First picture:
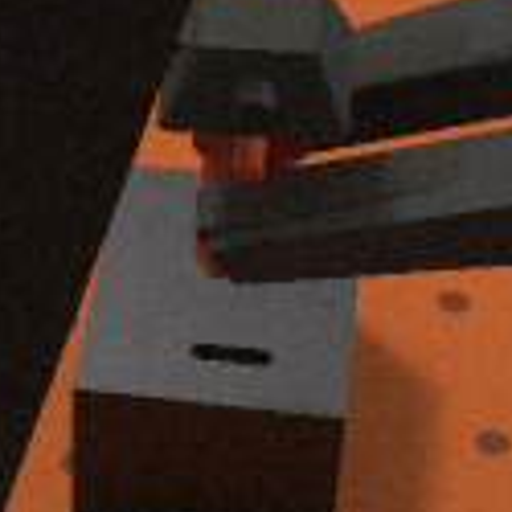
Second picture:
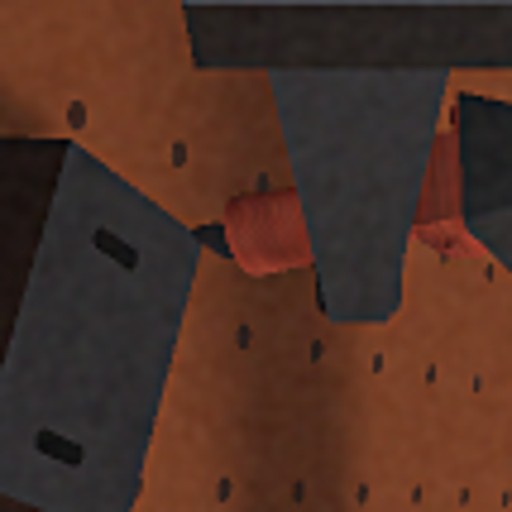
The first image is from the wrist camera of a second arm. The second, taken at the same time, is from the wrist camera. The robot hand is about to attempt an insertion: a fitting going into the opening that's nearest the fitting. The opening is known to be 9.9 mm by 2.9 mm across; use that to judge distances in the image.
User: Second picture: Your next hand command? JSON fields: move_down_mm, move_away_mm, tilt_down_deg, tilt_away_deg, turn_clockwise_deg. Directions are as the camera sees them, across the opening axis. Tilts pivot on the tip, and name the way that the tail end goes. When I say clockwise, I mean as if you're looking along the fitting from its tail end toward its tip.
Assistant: {"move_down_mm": 1.5, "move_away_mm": 0.5, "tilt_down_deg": 13, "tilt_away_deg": -4, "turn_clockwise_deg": 3}

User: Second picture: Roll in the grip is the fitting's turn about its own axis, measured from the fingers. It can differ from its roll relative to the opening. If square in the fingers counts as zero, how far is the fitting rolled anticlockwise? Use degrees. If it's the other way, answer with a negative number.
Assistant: 2
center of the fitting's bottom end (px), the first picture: [243, 274]
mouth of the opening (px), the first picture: [231, 354]
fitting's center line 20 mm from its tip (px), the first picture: [250, 171]
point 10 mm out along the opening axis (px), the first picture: [235, 293]
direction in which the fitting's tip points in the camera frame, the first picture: [0.07, 0.57, 0.82]
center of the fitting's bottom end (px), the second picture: [209, 243]
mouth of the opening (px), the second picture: [116, 248]
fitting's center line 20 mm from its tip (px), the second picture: [357, 214]
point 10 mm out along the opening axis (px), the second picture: [181, 253]
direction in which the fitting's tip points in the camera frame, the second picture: [-0.91, 0.16, 0.39]
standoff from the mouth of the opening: 1.43 cm
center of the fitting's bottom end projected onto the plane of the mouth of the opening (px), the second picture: [114, 237]
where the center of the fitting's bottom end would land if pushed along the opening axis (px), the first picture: [238, 362]
